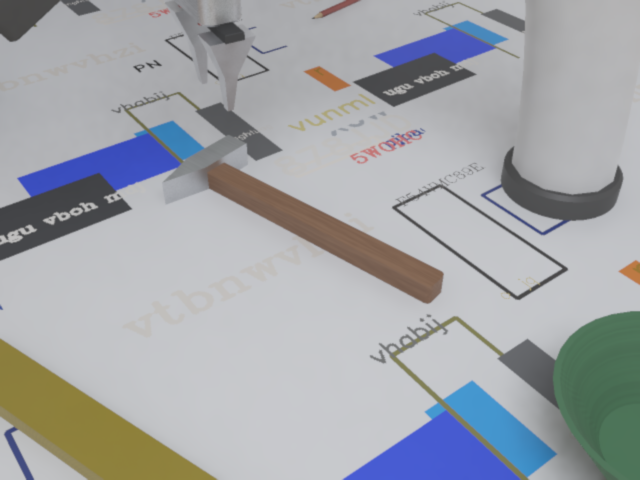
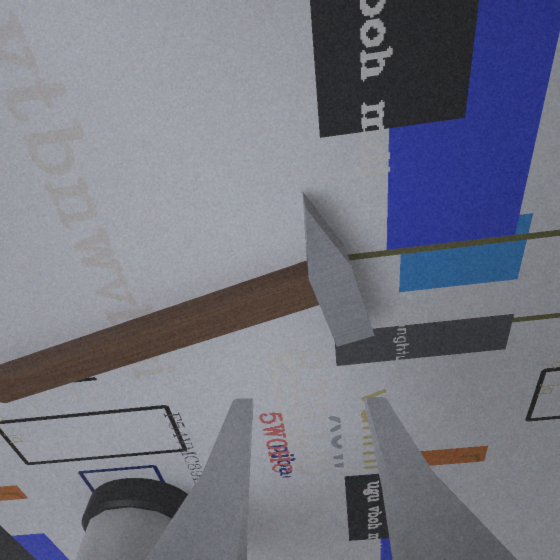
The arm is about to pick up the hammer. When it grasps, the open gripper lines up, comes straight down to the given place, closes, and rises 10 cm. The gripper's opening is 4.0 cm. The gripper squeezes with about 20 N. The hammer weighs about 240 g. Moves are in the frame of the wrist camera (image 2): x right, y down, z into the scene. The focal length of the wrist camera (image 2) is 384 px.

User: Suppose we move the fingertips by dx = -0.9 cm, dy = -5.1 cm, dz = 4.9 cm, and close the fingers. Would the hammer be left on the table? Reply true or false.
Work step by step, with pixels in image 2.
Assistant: Open fingertips: [242, 263] and [324, 262]
Their height above the table: 1.2 cm
Way in: a finger hits the hammer at [326, 274].
Answer: true

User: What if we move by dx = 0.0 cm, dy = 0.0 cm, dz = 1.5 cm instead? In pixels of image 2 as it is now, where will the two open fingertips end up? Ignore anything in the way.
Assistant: [255, 389] and [356, 388]

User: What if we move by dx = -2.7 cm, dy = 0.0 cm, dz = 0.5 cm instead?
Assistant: [181, 397] and [289, 395]

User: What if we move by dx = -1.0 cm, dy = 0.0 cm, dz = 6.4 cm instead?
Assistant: [243, 362] and [319, 361]
